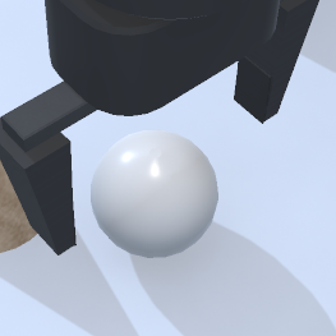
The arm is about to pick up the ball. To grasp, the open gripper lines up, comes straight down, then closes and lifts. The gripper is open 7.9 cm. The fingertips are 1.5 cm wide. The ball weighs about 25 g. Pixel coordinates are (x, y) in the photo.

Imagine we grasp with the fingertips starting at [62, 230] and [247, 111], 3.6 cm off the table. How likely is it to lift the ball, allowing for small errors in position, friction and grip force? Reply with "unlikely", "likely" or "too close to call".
unlikely
